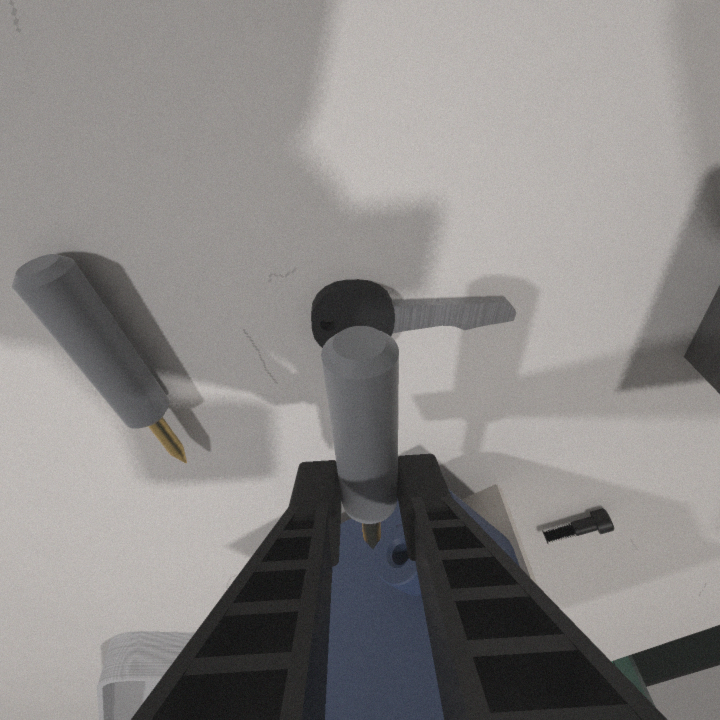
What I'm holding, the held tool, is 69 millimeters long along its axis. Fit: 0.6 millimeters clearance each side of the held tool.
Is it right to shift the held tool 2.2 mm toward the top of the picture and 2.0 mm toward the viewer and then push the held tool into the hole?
No. Swing the held tool's rear end 22° toward the bottom of the picture and 27° away from the viewer, pivoting on its tip. Then make that move, and slide it straight in.
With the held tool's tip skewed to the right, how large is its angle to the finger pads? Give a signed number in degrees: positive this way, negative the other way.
0
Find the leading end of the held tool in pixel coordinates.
(372, 547)
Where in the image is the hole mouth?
(398, 552)
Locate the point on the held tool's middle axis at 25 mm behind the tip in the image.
(369, 495)
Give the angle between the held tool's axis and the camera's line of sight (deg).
25
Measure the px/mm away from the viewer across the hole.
3.1
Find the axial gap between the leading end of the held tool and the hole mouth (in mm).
7.6
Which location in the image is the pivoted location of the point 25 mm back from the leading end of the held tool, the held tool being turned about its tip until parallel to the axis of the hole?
(308, 511)
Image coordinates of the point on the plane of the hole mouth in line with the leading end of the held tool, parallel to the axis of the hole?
(389, 557)
